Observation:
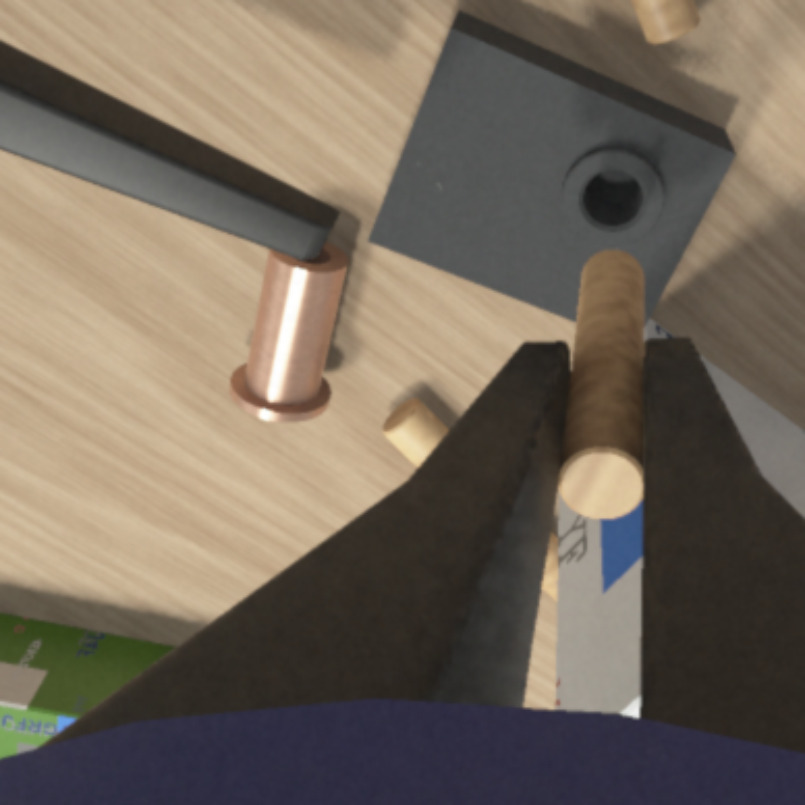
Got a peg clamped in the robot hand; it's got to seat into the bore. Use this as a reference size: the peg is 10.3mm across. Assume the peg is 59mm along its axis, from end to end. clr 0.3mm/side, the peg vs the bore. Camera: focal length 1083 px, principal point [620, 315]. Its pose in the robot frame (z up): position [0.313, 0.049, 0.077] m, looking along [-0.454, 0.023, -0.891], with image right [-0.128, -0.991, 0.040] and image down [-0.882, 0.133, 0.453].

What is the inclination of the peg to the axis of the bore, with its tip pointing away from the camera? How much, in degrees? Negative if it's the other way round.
1
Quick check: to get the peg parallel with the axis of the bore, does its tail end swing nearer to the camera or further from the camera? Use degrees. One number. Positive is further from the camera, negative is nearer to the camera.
1
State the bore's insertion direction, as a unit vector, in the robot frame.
[0.00, 0.00, -1.00]
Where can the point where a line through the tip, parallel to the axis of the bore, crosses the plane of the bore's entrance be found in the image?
[609, 229]
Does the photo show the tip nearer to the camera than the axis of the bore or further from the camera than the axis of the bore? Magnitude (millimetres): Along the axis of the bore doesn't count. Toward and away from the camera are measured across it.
6 mm further
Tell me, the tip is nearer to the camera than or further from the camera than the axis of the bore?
further
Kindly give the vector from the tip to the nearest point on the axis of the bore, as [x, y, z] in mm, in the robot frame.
[5.5, -1.5, 0.0]
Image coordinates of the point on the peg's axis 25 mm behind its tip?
[609, 348]
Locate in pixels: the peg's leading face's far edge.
[615, 302]
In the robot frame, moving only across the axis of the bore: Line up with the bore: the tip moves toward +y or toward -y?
-y
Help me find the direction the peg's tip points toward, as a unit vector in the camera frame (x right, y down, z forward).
[0.02, -0.45, 0.89]
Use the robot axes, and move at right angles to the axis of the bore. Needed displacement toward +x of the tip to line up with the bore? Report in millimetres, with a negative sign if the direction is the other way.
5
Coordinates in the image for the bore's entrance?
[613, 199]
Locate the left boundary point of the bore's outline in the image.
[583, 202]
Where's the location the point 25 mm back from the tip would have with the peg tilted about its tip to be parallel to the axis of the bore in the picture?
[618, 349]
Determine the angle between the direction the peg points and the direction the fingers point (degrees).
13
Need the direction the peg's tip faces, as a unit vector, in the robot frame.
[-0.01, -0.05, -1.00]
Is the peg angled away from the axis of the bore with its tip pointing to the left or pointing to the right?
right
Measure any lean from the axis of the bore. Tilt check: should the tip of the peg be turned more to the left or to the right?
left
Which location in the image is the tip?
[612, 277]
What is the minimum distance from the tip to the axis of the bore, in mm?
6
